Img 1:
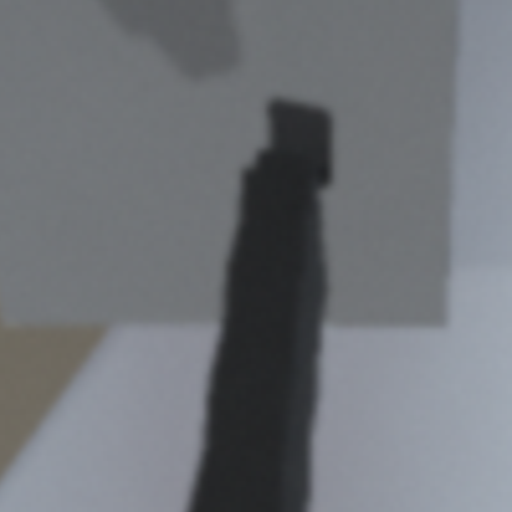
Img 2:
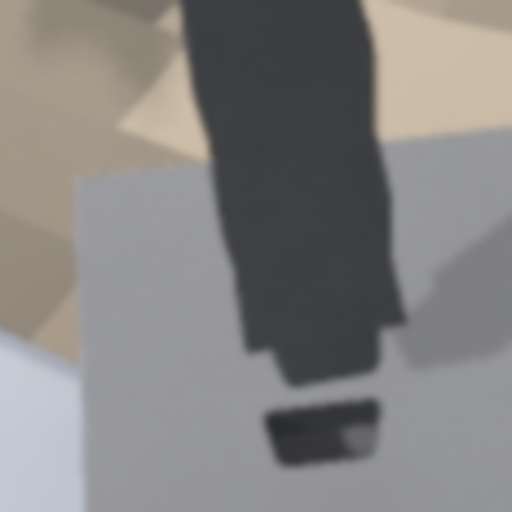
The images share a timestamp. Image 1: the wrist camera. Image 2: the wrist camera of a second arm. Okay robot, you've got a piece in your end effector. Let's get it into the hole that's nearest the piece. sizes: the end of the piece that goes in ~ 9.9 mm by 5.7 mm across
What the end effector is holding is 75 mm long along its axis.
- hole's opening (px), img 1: x=301, y=148
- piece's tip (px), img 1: x=291, y=193
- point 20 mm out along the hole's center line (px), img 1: x=292, y=258
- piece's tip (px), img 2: x=328, y=356
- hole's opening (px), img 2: x=324, y=433
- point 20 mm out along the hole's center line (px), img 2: x=304, y=297
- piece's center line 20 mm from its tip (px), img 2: x=303, y=204
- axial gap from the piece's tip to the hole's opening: 10.7 mm
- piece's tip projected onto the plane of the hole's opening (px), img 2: x=337, y=426
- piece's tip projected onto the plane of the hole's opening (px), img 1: x=295, y=136
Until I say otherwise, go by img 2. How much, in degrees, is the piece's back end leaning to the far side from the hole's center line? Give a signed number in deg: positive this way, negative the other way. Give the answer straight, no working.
1
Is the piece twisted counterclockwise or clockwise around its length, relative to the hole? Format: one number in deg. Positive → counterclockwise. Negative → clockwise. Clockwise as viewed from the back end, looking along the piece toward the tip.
4
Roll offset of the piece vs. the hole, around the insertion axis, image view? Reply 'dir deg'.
ccw 4
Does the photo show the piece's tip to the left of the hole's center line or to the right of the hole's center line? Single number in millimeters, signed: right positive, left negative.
1.3
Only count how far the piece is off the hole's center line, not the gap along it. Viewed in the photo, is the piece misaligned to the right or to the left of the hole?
Right
